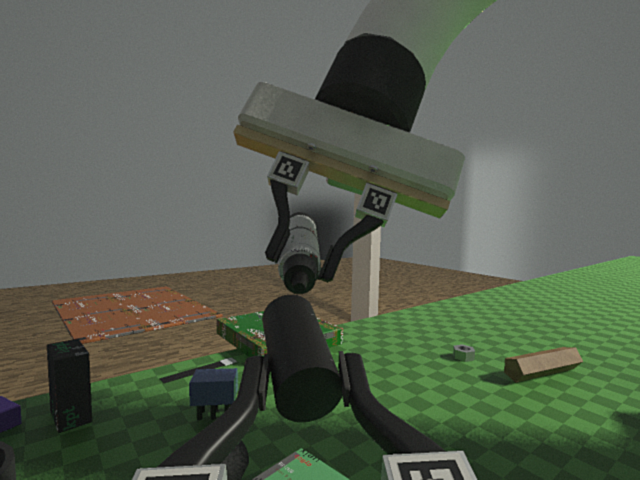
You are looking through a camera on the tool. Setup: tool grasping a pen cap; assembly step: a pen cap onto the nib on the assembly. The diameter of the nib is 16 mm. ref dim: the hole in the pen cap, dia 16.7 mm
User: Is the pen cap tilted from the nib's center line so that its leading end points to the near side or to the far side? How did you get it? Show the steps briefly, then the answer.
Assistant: Leading end at (288, 316)
30 mm back along its center line: (303, 371)
If it were straight, that would be at (284, 366)
The difference has a component of 5.4 px to the far side
At about 2.84 px/mm, that's 5.4 / 2.84 = 1.9 mm
Its rear end leans asin(1.9 / 30) = 4° that way, so its leading end points to the near side
So: Near side

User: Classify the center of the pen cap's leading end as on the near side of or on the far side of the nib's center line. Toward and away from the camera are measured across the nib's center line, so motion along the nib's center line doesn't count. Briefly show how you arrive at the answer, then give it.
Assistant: Leading end at (288, 316), nib at (299, 287)
Gap along the axis ≈ 19.5 mm
Pushed straight on, it lands at (289, 294)
Its miss has a component of 6.5 px to the far side
Scale that way ≈ 2.16 px/mm
Offset = 6.5 / 2.16 = 3.0 mm
So: Far side
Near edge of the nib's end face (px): (299, 282)
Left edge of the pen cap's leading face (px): (262, 318)
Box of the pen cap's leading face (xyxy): [262, 294, 313, 338]
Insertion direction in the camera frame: [-0.07, -0.31, 0.95]
